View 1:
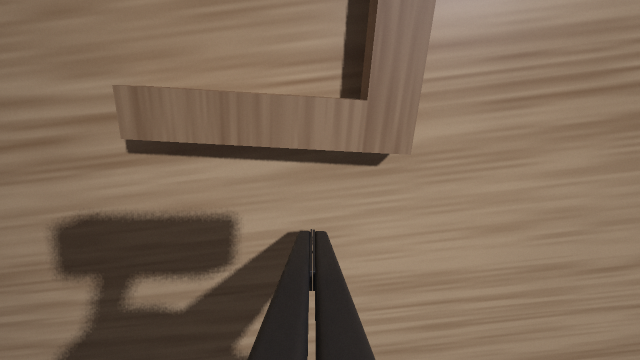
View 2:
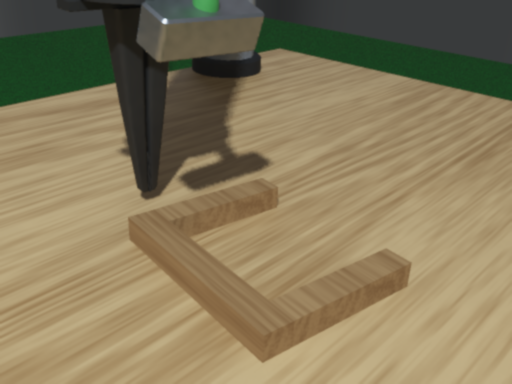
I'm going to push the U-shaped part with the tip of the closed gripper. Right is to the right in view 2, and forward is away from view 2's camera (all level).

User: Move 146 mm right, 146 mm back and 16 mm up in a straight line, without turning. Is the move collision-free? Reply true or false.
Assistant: false
